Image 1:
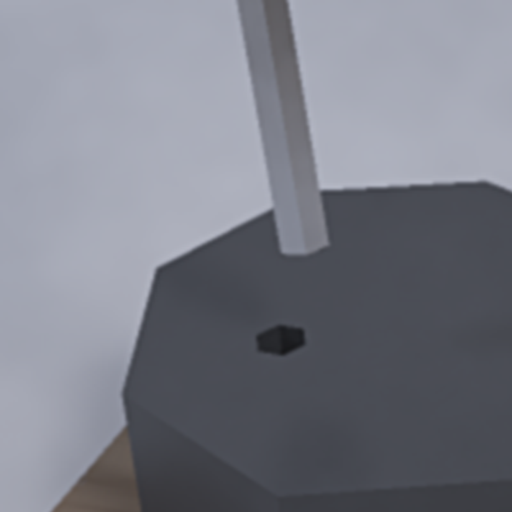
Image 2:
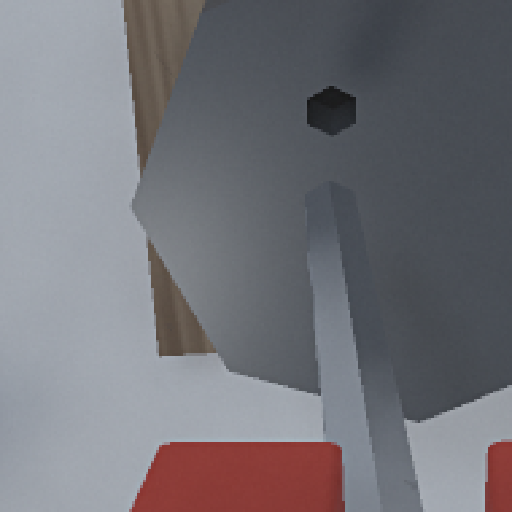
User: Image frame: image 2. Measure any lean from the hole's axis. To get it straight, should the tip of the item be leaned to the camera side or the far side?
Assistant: Lean it 7° to the camera side.

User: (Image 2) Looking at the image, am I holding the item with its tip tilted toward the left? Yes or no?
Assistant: Yes

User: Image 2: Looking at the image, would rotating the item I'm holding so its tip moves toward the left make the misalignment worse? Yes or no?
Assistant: Yes

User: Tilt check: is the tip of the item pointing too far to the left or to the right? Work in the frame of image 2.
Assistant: left

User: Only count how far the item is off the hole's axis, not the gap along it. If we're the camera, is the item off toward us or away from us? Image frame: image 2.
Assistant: away from us

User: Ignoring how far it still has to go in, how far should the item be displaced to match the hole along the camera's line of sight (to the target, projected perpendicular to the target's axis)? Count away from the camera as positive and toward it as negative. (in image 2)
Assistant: -4.6 mm

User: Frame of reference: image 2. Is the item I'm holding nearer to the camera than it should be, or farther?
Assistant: It's farther than it should be.
